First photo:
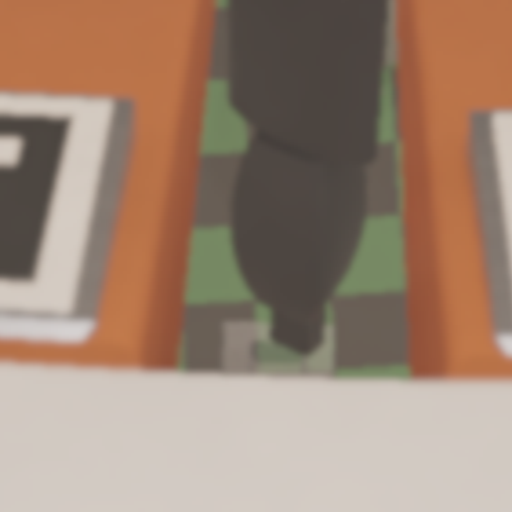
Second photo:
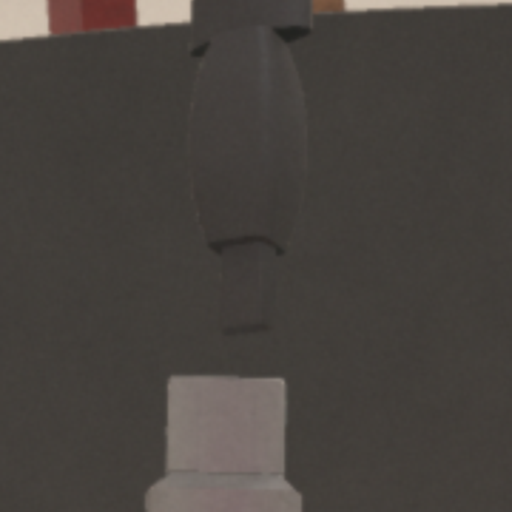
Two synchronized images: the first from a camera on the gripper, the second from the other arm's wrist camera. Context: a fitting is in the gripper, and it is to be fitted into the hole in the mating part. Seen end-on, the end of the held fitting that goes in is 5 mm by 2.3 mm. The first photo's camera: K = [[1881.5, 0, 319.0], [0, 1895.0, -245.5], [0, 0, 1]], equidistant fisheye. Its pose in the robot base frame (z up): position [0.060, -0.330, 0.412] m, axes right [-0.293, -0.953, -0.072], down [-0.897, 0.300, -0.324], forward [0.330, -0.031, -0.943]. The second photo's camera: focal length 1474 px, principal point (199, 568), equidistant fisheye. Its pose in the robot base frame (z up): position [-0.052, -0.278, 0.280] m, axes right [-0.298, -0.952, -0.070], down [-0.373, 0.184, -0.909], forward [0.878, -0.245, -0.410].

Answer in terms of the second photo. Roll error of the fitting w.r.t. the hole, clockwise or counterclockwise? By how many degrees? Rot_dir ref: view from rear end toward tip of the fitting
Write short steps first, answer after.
Across its tip, its midline runs from (220, 332) to (269, 326)
Matched to the hole, that would run from (217, 329) to (272, 330)
So it's rolled about 27° clockwise
Answer: Clockwise, 27 degrees

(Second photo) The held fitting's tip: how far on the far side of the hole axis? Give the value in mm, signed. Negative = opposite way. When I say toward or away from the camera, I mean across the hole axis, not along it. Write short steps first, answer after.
The second photo: tip at (244, 329), hole at (226, 390)
The first photo: tip at (294, 340), hole at (278, 352)
Let g be the gap along the axis, d the offset away from the second photo's camera, and s the offset to the right in the second photo
s ≈ 1.5 mm
In the second photo it looks 5.4 mm out along the axis: 0.94 g - 0.33 d = 5.4
In the first photo it looks 1.1 mm out along the axis: 0.61 g + 0.79 d - 0.02 s = 1.1
Solving: g = 4.9 mm, d = -2.4 mm
Answer: -2.4

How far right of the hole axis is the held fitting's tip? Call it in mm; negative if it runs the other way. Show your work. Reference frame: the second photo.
Tip at (244, 329), hole at (226, 390)
Gap along the axis ≈ 4.9 mm
Pushed straight in, it lands at (243, 381)
Its miss has a component of 16.8 px right
Scale that way ≈ 11.39 px/mm
Offset = 16.8 / 11.39 = 1.5 mm
Answer: 1.5

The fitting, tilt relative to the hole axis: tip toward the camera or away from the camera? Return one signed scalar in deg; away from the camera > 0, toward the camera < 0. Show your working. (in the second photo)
Tip at (244, 329)
30 mm back along its center line: (250, 31)
If it were straight, that would be at (249, 43)
The difference has a component of 12.6 px toward the camera
At about 5.64 px/mm, that's 12.6 / 5.64 = 2.2 mm
Its rear end leans asin(2.2 / 30) = 4° that way, so its tip points away from the camera
Answer: 4

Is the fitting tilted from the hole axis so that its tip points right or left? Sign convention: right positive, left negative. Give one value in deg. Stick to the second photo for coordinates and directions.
0
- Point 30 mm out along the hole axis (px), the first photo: (282, 119)
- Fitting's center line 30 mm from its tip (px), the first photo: (301, 118)
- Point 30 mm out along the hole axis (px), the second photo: (232, 98)
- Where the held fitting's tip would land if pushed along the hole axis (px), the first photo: (293, 373)

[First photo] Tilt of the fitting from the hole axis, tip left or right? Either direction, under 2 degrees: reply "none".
none

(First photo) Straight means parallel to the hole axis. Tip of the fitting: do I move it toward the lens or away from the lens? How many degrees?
Toward the lens, 4°

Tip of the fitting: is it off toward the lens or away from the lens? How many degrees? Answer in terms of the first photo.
Away from the lens, 4°
